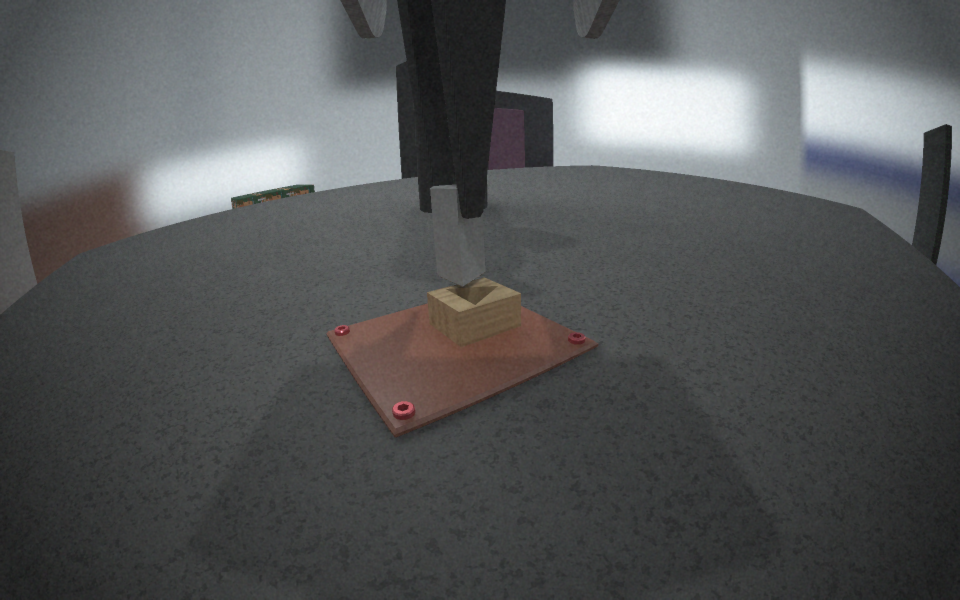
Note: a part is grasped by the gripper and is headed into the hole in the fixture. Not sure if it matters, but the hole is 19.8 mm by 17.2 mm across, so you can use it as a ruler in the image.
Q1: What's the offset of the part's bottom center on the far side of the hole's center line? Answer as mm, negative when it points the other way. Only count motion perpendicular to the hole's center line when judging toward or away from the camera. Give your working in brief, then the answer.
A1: Bottom at (462, 279), hole at (473, 292)
Gap along the axis ≈ 1.7 mm
Pushed straight in, it lands at (462, 283)
Its miss has a component of 9.8 px away from the camera
Scale that way ≈ 0.94 px/mm
Offset = 9.8 / 0.94 = 10.4 mm
So: 10.4

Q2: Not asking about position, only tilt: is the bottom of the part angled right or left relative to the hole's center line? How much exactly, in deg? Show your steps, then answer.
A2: Bottom at (462, 279)
30 mm back along its center line: (456, 201)
If it were straight, that would be at (458, 201)
The difference has a component of 1.5 px left
At about 2.76 px/mm, that's 1.5 / 2.76 = 0.5 mm
Its top leans asin(0.5 / 30) = 1° that way, so its bottom points right
So: 1 degree right

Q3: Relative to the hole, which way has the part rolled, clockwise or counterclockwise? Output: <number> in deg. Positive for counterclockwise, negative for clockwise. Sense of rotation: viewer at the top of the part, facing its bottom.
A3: 0

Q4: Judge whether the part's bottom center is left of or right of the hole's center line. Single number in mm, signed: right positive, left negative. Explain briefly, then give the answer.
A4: Bottom at (462, 279), hole at (473, 292)
Gap along the axis ≈ 1.7 mm
Pushed straight in, it lands at (462, 283)
Its miss has a component of 10.3 px left
Scale that way ≈ 2.69 px/mm
Offset = 10.3 / 2.69 = 3.8 mm
So: -3.8

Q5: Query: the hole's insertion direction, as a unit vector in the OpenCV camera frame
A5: [0.03, 0.92, 0.38]

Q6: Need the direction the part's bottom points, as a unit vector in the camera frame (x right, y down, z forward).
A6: [0.05, 0.94, 0.35]
